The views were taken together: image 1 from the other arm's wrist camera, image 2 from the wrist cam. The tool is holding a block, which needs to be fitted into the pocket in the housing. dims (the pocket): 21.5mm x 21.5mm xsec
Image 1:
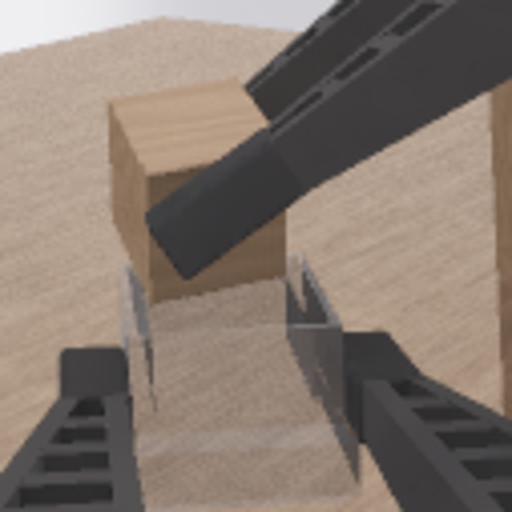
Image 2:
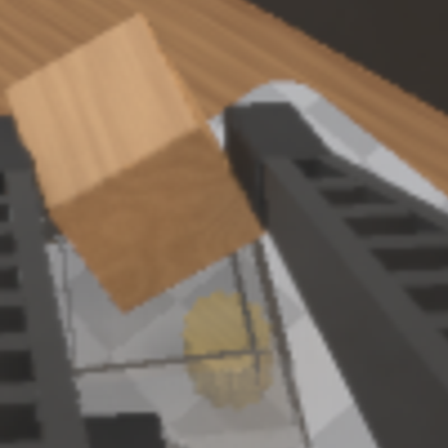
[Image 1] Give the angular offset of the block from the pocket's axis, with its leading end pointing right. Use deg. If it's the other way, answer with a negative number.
-1.2
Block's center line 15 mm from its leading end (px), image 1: (194,160)
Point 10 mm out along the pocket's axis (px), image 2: (144,212)
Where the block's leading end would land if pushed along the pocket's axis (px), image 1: (197,285)
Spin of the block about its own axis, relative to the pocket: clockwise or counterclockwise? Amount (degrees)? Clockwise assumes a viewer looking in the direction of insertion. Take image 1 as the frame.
12.3° counterclockwise
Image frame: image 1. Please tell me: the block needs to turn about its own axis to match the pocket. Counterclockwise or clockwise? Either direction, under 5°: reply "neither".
Clockwise
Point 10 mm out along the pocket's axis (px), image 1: (219,222)
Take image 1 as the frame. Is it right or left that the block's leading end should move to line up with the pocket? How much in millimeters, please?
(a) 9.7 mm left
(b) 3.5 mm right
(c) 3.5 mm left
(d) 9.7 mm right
b
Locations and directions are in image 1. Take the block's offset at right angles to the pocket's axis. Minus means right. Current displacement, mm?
3.5 mm
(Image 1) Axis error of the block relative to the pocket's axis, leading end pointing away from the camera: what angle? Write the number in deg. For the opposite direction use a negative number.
18.6
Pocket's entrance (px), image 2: (150,264)
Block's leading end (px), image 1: (195,248)
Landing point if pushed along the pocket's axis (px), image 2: (169,238)
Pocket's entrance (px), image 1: (222,291)
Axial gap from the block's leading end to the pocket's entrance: 5.4 mm
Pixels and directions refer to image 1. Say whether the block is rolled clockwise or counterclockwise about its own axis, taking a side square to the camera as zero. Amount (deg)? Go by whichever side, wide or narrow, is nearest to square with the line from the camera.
18.5° counterclockwise
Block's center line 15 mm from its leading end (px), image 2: (117,138)
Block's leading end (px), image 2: (166,211)
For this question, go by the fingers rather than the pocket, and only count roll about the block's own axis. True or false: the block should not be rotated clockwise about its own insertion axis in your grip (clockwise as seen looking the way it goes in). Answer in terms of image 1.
False
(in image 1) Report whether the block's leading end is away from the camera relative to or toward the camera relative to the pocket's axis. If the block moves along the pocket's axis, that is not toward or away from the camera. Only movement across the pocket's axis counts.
Away
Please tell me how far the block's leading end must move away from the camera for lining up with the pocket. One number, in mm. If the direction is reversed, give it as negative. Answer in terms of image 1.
-2.5
